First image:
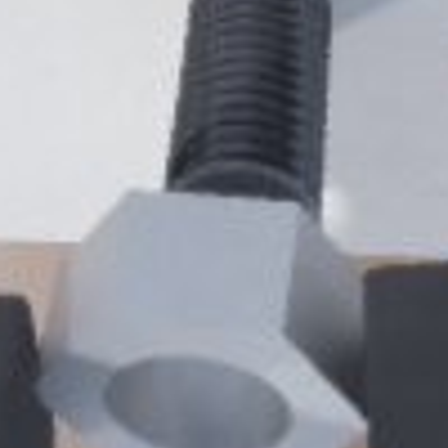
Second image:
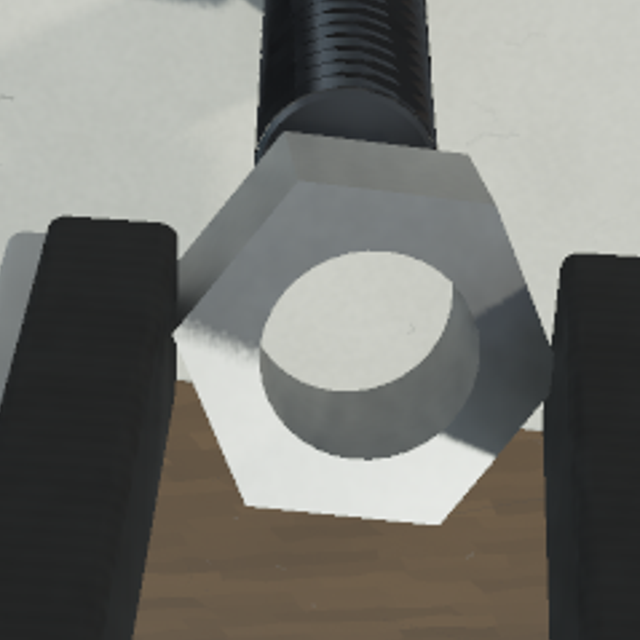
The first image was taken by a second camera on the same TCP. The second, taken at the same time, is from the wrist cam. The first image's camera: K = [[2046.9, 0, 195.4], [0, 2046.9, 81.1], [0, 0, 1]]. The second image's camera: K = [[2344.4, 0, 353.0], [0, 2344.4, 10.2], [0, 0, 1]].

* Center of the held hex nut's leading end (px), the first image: (219, 279)
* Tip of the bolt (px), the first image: (239, 229)
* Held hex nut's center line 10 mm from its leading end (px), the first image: (198, 406)
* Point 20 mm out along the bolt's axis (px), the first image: (219, 434)
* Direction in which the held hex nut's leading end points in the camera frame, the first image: [0.14, -0.76, 0.64]
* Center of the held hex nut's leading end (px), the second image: (350, 294)
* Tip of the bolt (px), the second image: (346, 173)
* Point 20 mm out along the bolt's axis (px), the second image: (346, 348)
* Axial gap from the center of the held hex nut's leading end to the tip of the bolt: 0.0089 m
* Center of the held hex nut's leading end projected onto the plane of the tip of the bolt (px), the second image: (350, 219)
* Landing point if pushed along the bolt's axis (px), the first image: (228, 194)
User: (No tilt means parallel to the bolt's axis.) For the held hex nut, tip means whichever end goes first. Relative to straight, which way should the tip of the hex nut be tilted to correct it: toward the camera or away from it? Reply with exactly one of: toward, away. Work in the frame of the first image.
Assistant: away
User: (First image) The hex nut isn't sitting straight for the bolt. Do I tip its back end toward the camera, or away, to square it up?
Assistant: Toward
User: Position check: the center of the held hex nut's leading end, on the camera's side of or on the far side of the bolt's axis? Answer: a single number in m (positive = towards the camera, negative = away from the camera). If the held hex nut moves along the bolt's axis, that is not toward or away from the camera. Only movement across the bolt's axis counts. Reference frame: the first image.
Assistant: 0.0032
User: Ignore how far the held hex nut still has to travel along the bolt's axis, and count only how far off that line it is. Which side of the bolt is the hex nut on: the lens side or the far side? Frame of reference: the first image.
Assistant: the lens side
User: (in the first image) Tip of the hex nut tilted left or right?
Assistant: Right
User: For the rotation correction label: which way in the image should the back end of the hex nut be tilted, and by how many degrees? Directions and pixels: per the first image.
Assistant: Right, 3°
